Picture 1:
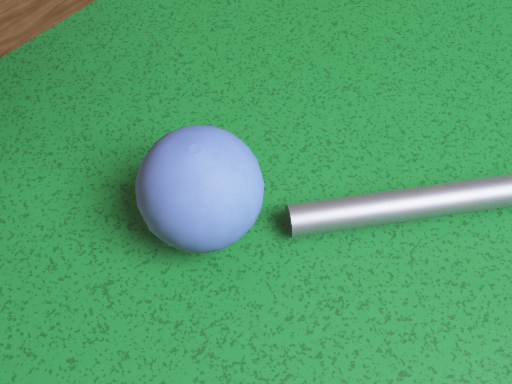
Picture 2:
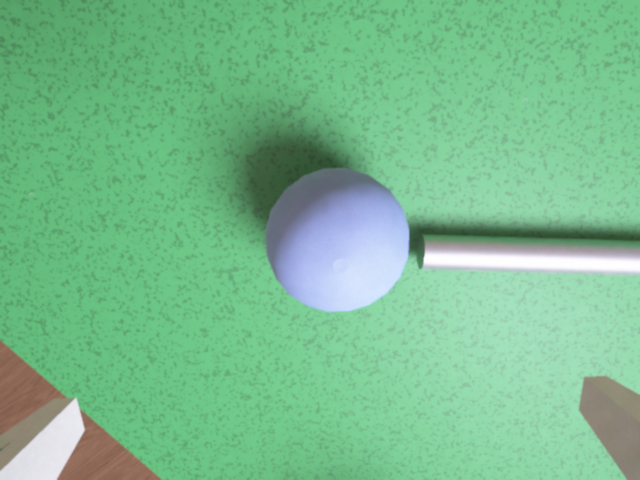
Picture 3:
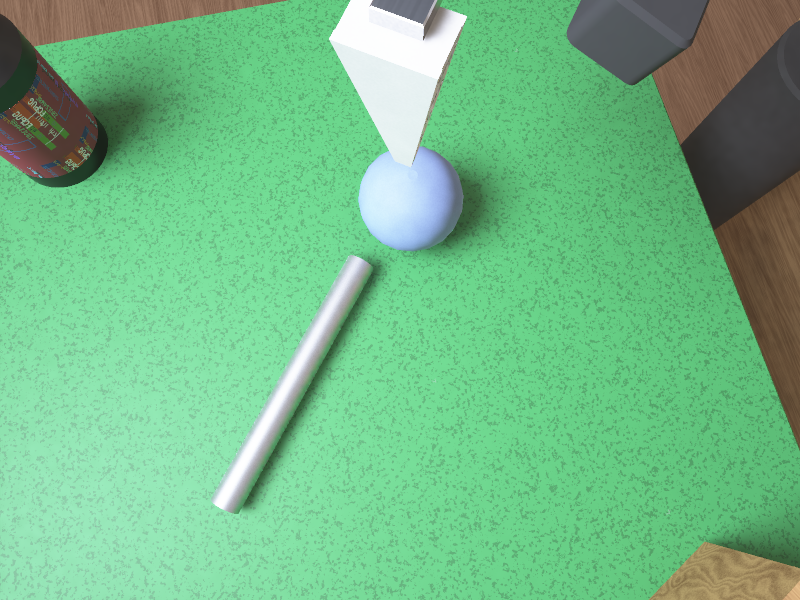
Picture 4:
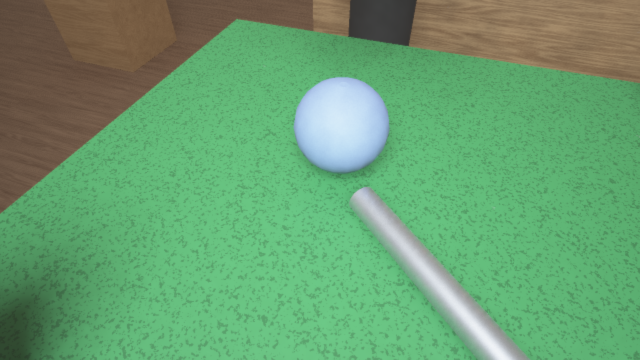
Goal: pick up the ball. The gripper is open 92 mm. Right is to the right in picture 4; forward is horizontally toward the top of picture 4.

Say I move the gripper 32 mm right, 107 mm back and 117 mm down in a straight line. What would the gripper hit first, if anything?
Nothing
